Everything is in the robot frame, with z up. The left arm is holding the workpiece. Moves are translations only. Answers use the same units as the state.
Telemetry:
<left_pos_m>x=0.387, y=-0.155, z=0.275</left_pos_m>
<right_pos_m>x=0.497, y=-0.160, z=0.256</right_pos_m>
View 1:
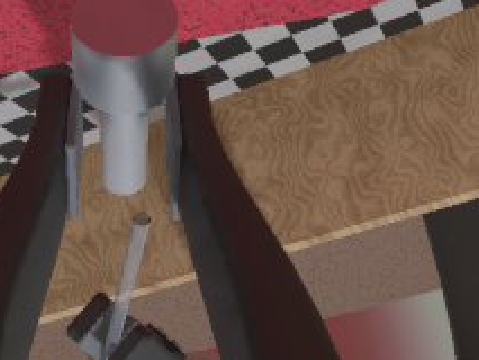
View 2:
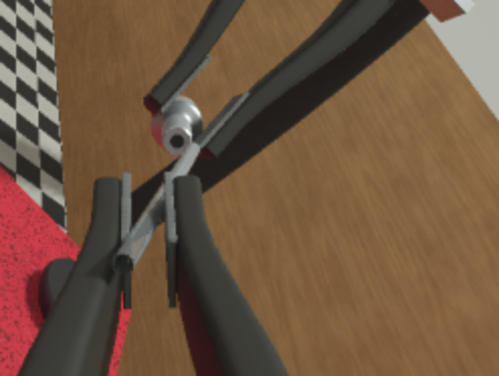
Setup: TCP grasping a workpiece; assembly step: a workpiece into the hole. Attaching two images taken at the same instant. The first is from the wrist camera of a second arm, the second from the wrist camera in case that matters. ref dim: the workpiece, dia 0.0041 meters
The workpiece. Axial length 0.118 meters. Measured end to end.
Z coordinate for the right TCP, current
0.256 m
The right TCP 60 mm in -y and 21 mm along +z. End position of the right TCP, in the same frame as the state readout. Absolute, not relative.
x=0.497, y=-0.220, z=0.277
